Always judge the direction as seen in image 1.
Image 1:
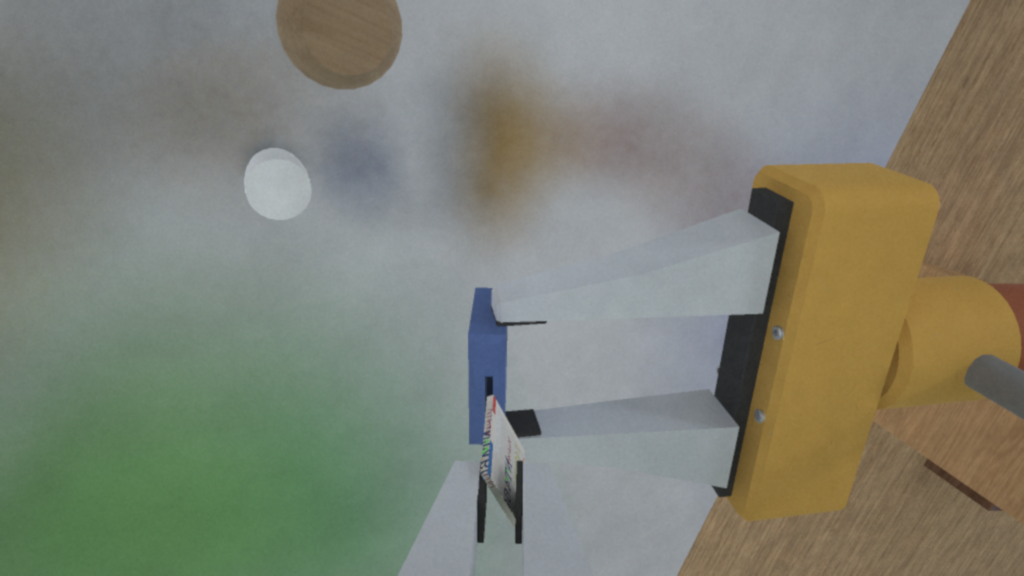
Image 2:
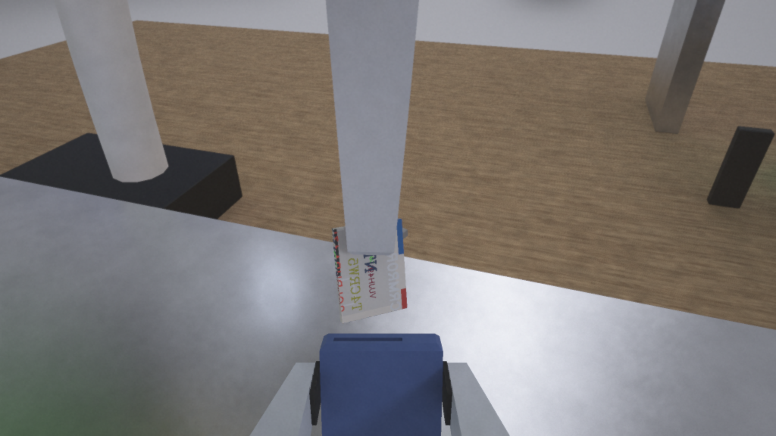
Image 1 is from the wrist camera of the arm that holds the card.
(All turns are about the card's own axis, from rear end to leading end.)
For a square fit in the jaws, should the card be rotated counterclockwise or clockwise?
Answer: clockwise
